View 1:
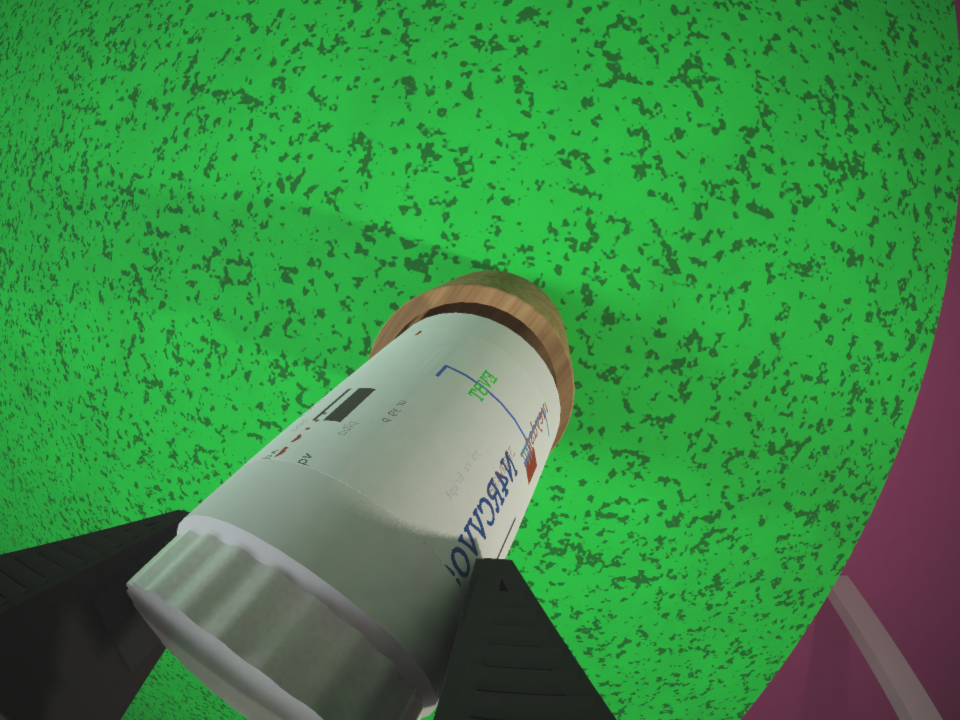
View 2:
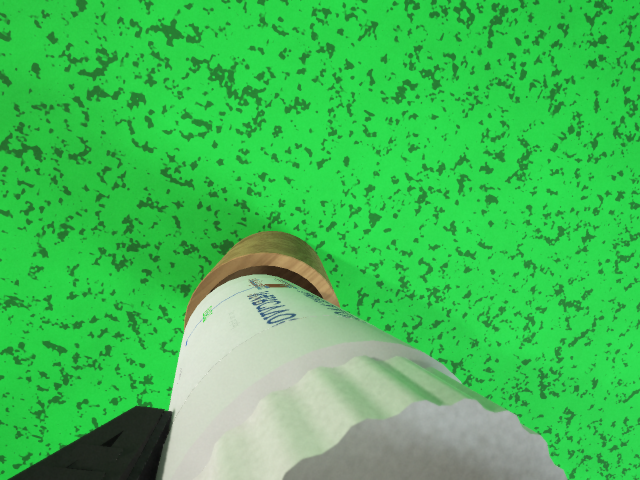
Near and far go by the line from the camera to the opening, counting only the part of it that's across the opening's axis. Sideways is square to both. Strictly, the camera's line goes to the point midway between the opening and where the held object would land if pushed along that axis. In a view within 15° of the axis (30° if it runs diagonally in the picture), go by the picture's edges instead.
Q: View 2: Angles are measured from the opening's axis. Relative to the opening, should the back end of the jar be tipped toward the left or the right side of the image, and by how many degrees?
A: Toward the left side, 13 degrees

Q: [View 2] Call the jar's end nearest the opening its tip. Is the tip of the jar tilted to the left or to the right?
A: The tip is tilted to the left.

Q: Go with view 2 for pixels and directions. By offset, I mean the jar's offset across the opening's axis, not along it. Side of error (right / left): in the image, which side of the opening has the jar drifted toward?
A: Left

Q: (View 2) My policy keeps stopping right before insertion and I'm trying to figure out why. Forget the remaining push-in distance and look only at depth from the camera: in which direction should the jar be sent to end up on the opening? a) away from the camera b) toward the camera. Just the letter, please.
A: b

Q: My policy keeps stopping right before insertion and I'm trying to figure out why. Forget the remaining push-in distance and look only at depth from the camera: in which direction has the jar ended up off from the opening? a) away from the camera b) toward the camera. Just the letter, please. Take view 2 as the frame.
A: a

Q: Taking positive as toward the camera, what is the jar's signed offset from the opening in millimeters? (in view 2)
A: -1 mm

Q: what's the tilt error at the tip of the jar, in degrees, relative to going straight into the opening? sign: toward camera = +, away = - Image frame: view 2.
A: -11°

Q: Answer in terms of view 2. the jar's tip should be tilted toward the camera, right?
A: yes

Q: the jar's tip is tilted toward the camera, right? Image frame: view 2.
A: no
